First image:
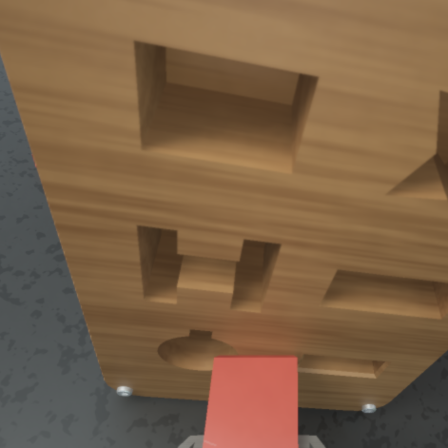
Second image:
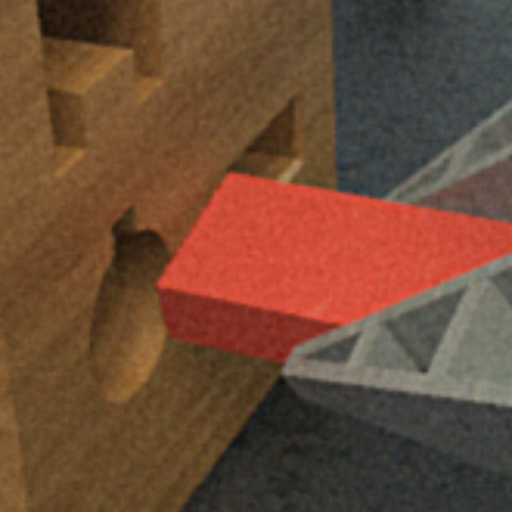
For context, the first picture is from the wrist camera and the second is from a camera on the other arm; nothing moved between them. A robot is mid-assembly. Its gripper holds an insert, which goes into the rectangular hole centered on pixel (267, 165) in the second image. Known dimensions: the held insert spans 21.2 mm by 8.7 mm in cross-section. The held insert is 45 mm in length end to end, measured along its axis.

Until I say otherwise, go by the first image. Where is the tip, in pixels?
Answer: (257,360)
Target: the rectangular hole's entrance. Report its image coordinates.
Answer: (341,366)
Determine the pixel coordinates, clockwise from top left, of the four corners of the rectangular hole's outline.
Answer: (306,355), (387,363), (374,377), (297,370)
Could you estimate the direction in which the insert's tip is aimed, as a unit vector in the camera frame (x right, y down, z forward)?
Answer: [0.00, -0.75, 0.66]
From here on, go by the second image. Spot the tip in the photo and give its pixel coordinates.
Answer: (192,251)
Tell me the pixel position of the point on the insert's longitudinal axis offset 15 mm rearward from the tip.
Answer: (304,274)
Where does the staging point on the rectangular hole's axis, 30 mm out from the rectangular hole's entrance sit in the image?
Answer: (482,203)
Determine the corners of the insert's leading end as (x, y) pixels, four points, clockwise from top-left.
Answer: (219,183), (227,221), (163,323), (154,284)
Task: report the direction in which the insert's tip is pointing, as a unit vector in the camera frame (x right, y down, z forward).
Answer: [-0.92, -0.18, 0.34]
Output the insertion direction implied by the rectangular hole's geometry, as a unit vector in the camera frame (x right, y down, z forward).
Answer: [-0.92, -0.17, 0.34]
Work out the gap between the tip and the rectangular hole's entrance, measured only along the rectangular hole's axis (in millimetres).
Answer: 0.2
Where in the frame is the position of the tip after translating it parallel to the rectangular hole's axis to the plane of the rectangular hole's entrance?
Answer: (190,251)
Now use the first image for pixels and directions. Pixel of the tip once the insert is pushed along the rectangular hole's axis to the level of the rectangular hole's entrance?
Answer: (257,359)
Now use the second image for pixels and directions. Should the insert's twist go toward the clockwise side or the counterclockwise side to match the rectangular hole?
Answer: clockwise
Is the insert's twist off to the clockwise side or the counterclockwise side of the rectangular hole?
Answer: counterclockwise
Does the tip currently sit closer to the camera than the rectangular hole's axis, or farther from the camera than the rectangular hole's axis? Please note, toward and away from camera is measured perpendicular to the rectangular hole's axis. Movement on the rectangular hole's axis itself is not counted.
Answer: closer
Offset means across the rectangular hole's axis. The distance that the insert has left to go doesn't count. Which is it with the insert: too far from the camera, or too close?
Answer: Too close to the camera, 19.6 mm.
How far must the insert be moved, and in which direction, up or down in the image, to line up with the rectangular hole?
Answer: 12.6 mm up
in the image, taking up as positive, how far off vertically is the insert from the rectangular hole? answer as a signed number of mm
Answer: -12.6 mm
